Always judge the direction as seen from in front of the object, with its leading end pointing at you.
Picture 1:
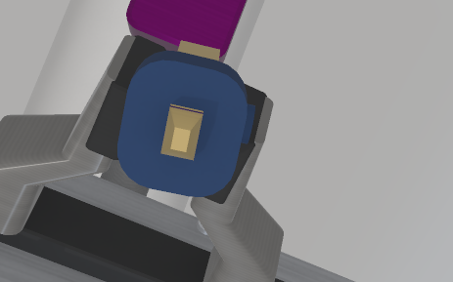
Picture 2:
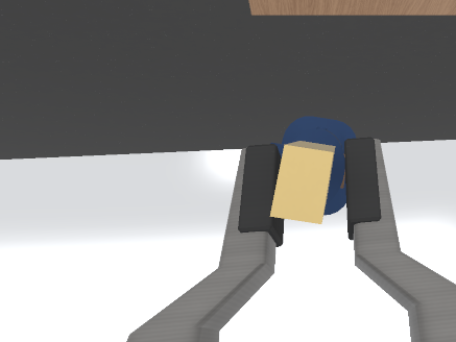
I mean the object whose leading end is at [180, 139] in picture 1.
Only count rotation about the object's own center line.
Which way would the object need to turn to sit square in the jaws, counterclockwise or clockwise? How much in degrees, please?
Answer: 12° clockwise
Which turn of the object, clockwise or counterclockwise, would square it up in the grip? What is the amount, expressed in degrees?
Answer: 12° clockwise
